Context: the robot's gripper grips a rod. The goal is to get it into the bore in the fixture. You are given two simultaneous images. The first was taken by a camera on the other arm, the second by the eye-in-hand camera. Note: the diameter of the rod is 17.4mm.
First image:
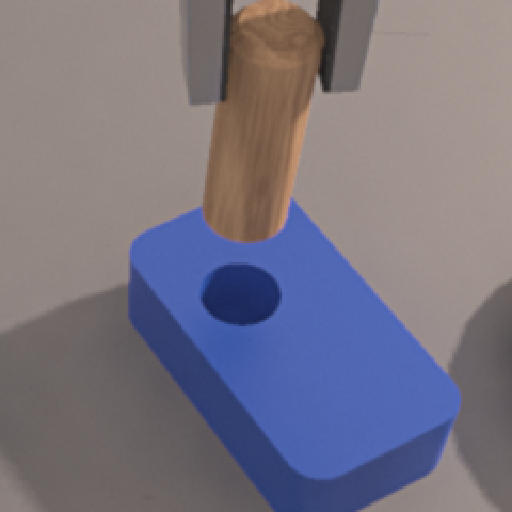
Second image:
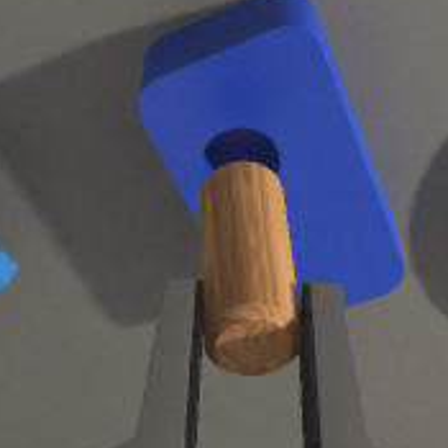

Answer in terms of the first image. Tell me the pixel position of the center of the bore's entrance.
(240, 294)

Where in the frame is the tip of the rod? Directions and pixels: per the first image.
(242, 217)

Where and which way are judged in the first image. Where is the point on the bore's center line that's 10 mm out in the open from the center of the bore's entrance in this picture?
(244, 261)

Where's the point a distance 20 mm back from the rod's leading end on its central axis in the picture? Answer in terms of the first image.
(256, 143)

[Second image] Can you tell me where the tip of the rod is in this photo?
(240, 192)

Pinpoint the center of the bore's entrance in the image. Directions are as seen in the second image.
(240, 163)

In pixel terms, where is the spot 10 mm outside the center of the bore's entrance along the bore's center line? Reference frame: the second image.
(241, 188)

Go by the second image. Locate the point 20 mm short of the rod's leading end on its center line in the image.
(245, 251)

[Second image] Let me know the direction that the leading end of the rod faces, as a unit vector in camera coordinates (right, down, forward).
[-0.01, -0.71, 0.71]

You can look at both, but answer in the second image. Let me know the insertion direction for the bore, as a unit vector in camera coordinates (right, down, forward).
[0.03, -0.70, 0.71]

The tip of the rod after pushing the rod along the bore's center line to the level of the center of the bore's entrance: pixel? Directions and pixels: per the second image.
(239, 145)

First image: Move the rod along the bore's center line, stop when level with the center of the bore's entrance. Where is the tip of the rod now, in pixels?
(235, 278)

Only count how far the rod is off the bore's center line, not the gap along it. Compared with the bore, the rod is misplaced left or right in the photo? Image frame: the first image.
Left

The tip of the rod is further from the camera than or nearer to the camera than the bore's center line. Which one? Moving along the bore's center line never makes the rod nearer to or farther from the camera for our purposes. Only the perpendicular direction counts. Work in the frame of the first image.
Further

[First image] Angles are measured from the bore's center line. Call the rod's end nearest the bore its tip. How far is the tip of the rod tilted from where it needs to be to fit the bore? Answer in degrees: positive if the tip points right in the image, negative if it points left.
-2°

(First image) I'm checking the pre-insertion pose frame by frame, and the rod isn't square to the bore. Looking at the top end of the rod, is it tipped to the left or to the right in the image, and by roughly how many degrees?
To the right, about 2°

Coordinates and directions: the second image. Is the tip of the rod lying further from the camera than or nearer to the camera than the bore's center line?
Nearer

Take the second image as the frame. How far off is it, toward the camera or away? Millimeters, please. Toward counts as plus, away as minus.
+4 mm
